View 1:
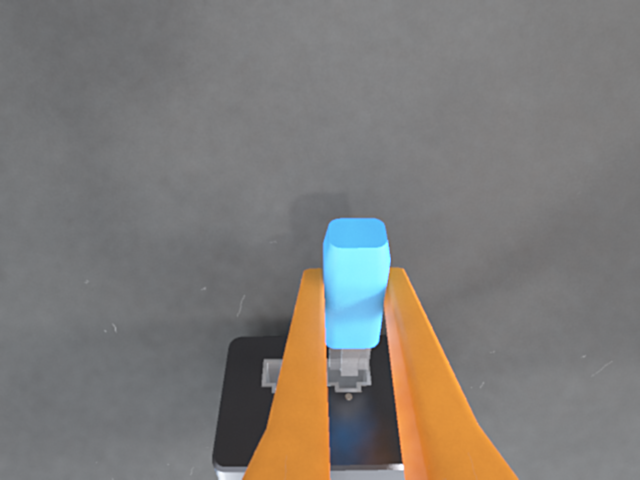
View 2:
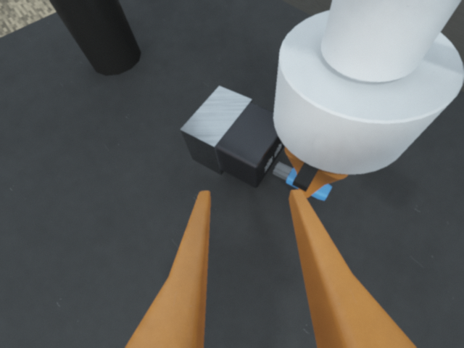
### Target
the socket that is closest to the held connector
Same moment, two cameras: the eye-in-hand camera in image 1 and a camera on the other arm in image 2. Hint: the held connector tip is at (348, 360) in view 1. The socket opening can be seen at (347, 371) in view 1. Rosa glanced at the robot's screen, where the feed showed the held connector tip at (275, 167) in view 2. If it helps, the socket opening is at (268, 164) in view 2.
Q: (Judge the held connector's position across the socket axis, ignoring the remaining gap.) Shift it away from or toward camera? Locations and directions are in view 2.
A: Away
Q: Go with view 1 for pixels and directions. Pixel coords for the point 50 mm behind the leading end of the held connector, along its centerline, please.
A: (356, 243)
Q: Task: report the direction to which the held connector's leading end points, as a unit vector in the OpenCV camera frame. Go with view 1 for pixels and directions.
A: [0.00, 0.74, 0.68]
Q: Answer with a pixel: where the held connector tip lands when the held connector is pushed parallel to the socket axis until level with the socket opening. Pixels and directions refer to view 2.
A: (268, 164)
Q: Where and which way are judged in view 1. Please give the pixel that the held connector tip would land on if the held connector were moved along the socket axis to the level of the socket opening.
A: (347, 374)
